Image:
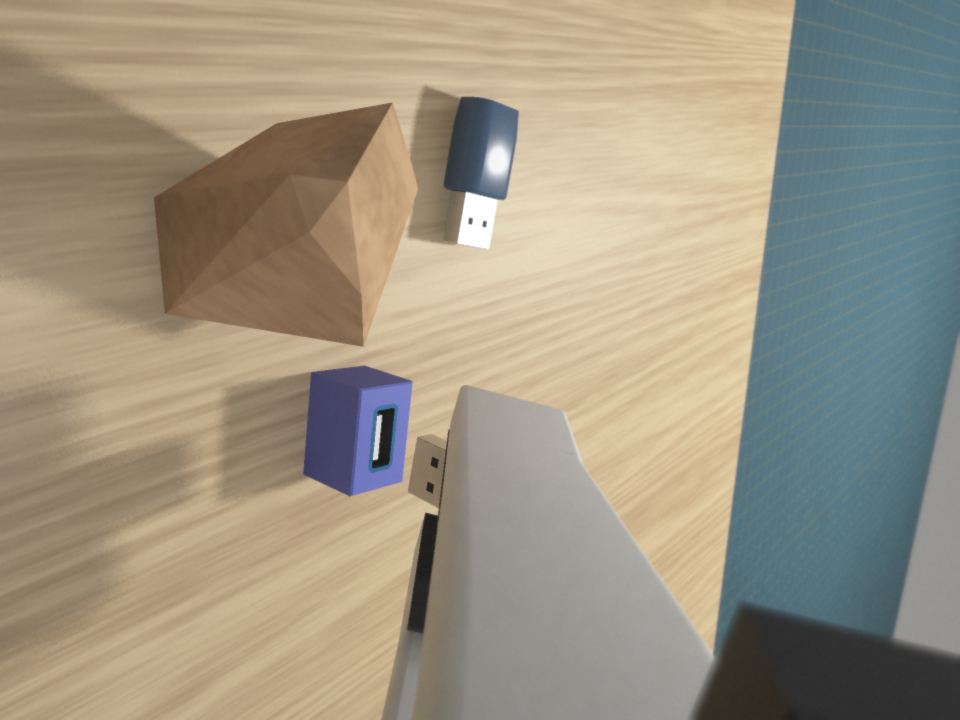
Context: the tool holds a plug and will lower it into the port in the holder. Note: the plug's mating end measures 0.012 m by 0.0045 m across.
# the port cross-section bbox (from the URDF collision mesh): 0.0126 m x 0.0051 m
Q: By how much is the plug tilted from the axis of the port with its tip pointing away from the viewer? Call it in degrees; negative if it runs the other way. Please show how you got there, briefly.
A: If it were straight, the plug would be seen about 51° from end-on
It's seen about 54° from end-on
Its tail end leans 54 - 51 = 3° away from the viewer, so its tip points toward the viewer
Final answer: -3
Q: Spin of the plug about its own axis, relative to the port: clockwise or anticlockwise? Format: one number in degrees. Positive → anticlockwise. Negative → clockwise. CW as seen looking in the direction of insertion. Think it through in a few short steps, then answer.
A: Across its tip, its midline runs from x=414, y=490 to x=424, y=434
Matched to the port, that would run from x=414, y=490 to x=423, y=434
So it's rolled about 1° clockwise
Final answer: -1
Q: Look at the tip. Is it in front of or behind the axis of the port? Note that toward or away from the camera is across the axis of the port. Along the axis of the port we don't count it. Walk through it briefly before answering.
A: Tip at x=419, y=462, port at x=383, y=438
Gap along the axis ≈ 10.6 mm
Pushed straight in, it lands at x=382, y=447
Its miss has a component of 2.6 px away from the viewer
Scale that way ≈ 3.2 px/mm
Offset = 2.6 / 3.2 = 0.8 mm
Final answer: behind
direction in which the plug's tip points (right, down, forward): [-0.76, -0.29, 0.58]
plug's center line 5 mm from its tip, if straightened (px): x=437, y=470
